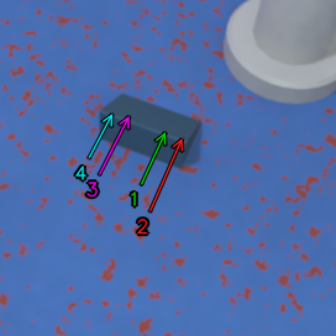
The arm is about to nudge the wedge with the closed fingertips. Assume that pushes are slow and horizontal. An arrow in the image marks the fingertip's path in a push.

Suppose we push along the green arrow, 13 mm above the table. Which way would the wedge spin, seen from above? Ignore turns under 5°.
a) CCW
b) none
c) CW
a

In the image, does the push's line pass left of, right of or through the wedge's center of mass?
Right of it

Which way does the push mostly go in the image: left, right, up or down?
up

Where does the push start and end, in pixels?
From (141, 184) to (164, 133)
